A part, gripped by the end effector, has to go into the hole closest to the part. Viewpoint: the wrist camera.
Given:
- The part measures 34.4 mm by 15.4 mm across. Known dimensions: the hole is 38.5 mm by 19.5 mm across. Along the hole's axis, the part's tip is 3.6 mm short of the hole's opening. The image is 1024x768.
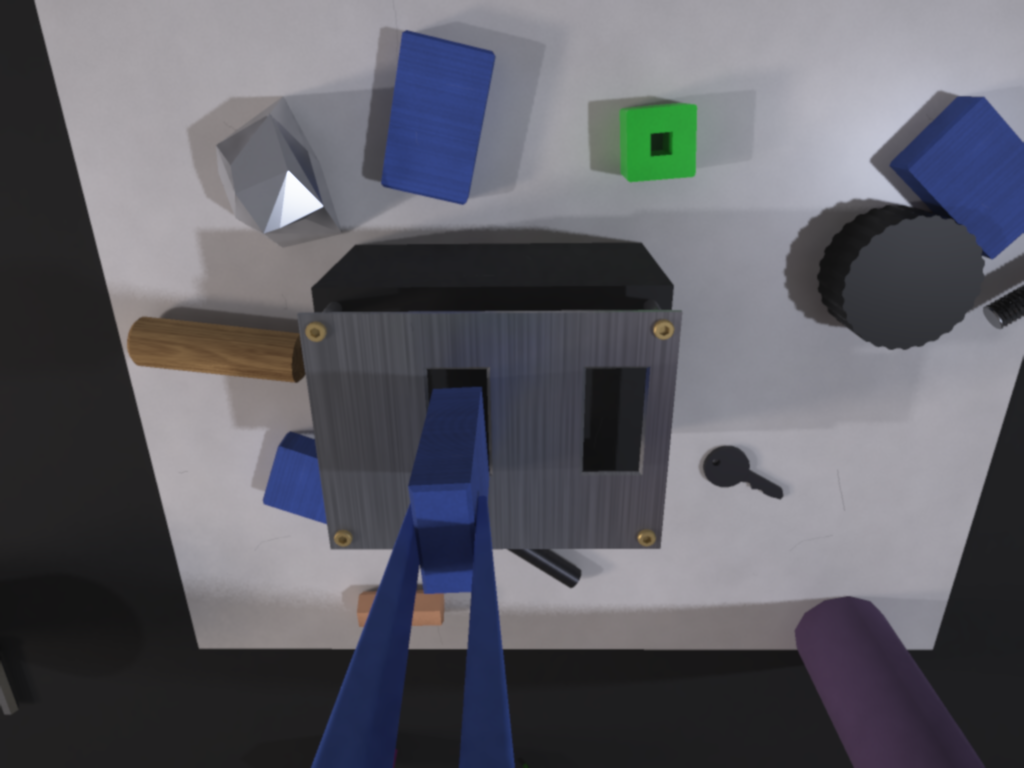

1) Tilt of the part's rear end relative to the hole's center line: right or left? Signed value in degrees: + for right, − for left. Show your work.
Tip at [462, 433]
50 mm back along its center line: [448, 526]
If it were straight, that would be at [447, 522]
The difference has a component of 1.8 px right
At about 3.8 px/mm, that's 1.8 / 3.8 = 0.5 mm
Its rear end leans asin(0.5 / 50) = 1° that way, so its tip points left
Answer: +1
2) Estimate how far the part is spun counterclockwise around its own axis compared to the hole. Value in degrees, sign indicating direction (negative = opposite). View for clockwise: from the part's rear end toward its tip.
+3
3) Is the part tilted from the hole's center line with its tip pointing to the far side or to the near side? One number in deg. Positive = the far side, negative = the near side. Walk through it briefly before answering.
If it were straight, the part would be seen about 28° from end-on
It's seen about 30° from end-on
Its rear end leans 30 - 28 = 2° to the far side, so its tip points to the near side
Answer: -2
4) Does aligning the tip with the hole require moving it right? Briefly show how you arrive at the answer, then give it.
Tip at [462, 433], hole at [459, 423]
Gap along the axis ≈ 3.6 mm
Pushed straight in, it lands at [463, 428]
Its miss has a component of 4.9 px right
Scale that way ≈ 3.0 px/mm
Offset = 4.9 / 3.0 = 1.6 mm
Answer: no
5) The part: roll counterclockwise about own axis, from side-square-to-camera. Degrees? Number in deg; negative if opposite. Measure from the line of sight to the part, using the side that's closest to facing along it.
+13
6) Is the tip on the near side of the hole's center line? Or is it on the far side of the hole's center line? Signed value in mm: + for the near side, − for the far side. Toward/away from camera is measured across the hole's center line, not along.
-1.5
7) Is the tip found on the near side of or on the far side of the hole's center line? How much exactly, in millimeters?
1.5 mm to the far side
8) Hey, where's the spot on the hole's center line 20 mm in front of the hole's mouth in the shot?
[453, 453]
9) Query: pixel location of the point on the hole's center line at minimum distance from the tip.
[458, 428]
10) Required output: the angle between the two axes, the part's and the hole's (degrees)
2
